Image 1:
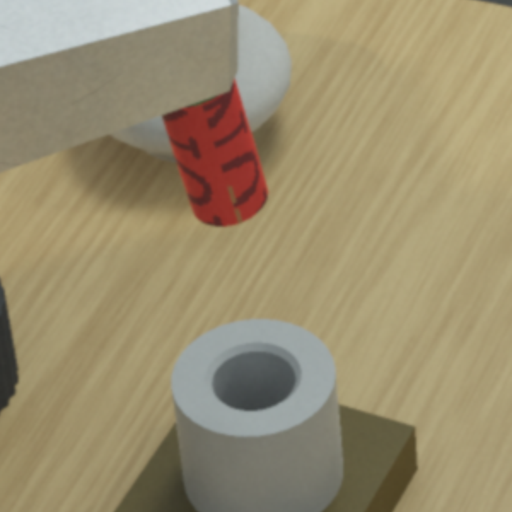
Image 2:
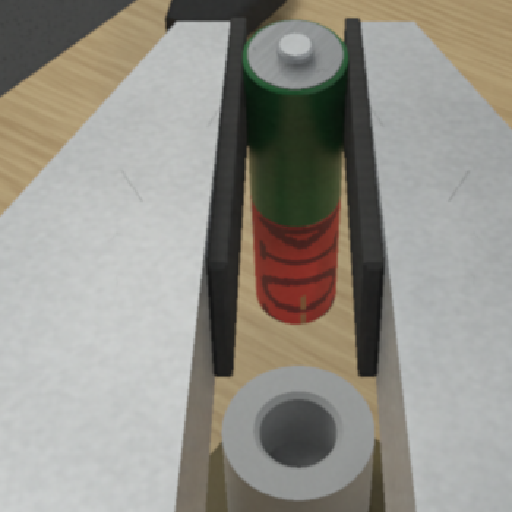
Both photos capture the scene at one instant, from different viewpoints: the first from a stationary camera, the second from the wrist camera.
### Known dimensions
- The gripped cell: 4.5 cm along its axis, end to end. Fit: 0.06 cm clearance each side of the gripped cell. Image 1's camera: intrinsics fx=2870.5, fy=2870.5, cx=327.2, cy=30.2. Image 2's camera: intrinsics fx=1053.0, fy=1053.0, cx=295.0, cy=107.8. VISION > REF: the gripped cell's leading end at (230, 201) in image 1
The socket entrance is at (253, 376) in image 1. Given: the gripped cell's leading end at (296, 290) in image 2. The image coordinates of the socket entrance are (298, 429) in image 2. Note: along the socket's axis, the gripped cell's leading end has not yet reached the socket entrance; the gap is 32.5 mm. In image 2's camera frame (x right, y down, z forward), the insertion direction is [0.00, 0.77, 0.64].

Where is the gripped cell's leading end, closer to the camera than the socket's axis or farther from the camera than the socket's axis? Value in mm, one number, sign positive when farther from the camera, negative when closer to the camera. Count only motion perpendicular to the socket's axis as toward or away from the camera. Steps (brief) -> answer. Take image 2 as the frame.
Image 2: bottom at (296, 290), socket at (298, 429)
Image 1: bottom at (230, 201), socket at (253, 376)
Let g be the gap along the axis, d the offset away from image 2's camera, and s the offset to the right in image 2
s ≈ -0.3 mm
In image 2 it looks 17.3 mm out along the axis: 0.54 g + 0.84 d = 17.3
In image 1 it looks 23.3 mm out along the axis: 0.71 g + 0.07 d - 0.7 s = 23.3
Solving: g = 32.6 mm, d = -0.3 mm
=> -0.3
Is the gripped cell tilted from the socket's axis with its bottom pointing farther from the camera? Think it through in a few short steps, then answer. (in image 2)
If it were straight, the gripped cell would be seen about 40° from end-on
It's seen about 32° from end-on
Its rear end leans 40 - 32 = 8° closer to the camera, so its bottom points farther from the camera
=> yes
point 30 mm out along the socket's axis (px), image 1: (236, 216)
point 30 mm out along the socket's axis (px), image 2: (298, 300)
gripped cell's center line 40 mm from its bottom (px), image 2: (295, 81)
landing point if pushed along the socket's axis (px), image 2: (296, 432)
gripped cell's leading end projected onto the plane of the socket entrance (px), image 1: (249, 375)
